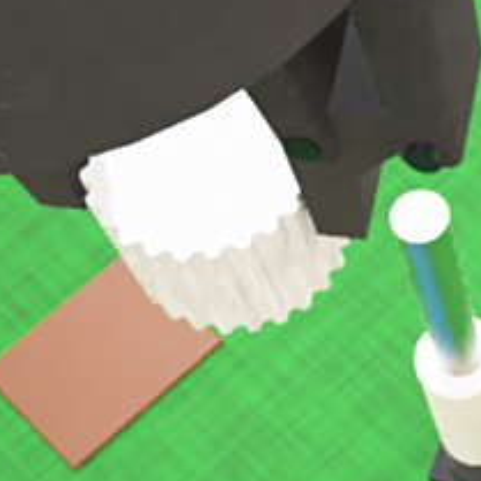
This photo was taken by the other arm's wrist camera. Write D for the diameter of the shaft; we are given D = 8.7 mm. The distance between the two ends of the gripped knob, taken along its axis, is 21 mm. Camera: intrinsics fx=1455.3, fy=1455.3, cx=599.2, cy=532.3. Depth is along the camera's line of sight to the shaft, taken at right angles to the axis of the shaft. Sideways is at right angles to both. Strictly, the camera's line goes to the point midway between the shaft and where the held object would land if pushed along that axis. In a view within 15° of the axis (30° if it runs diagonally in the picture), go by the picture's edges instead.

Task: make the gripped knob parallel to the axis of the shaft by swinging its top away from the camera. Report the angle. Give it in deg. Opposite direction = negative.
-1
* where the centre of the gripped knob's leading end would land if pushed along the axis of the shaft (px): [242, 236]
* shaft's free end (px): [419, 216]
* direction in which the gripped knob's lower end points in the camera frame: [0.03, 0.33, 0.94]
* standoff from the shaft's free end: 0.000 m
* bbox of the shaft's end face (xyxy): [391, 191, 448, 241]
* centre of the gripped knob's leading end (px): [241, 235]
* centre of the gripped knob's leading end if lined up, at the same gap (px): [419, 215]
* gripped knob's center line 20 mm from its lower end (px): [203, 159]
